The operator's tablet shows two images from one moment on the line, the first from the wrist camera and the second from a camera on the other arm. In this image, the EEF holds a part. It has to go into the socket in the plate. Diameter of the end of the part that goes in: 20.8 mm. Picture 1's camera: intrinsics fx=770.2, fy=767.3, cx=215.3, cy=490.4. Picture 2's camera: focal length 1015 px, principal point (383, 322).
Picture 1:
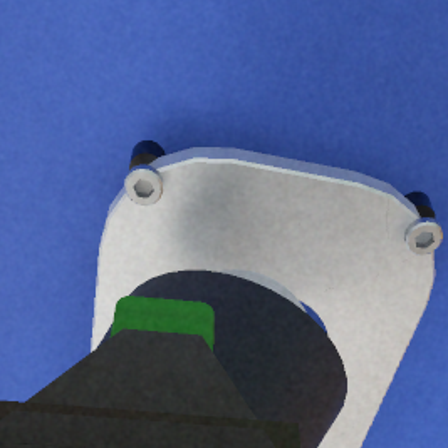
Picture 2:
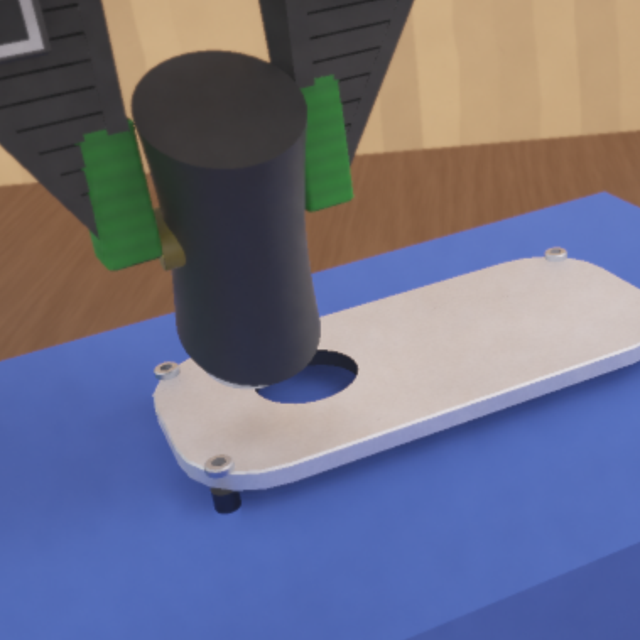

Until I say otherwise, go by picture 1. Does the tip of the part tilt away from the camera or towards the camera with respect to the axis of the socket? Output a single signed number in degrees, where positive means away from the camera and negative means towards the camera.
+7
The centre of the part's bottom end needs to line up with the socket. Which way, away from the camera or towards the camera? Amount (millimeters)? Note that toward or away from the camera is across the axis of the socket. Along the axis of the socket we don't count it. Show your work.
Picture 1: tip at (246, 333), socket at (262, 348)
Picture 2: tip at (251, 350), socket at (305, 375)
Let g be the gap along the axis, d the offset away from picture 1's camera, and s the offset to the right in picture 1
s ≈ -2.5 mm
In picture 1 it looks -2.3 mm out along the axis: 0.61 g + 0.79 d + 0.01 s = -2.3
In picture 2 it looks 6.5 mm out along the axis: 0.87 g + 0.24 d + 0.42 s = 6.5
Solving: g = 12.0 mm, d = -12.2 mm
Final answer: Away, 12.2 mm
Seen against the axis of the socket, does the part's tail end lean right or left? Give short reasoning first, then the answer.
Tip at (246, 333)
10 mm back along its center line: (224, 370)
If it were straight, that would be at (247, 378)
The difference has a component of 22.9 px left
At about 7.37 px/mm, that's 22.9 / 7.37 = 3.1 mm
Its tail end leans asin(3.1 / 10) = 18° that way, so its tip points right
Final answer: Left
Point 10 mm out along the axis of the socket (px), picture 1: (264, 388)
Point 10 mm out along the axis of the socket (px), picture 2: (298, 332)
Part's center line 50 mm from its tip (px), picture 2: (222, 133)
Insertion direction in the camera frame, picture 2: [0.11, 0.88, 0.45]
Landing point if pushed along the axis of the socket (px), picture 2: (262, 403)
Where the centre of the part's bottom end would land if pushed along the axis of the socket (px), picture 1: (245, 286)
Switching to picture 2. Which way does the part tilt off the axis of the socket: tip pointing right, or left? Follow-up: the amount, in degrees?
Left, 3°
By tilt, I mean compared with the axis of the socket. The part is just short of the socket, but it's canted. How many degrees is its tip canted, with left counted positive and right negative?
+3°
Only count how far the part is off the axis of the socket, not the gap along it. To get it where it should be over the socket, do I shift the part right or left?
right
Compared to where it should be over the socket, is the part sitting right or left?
left
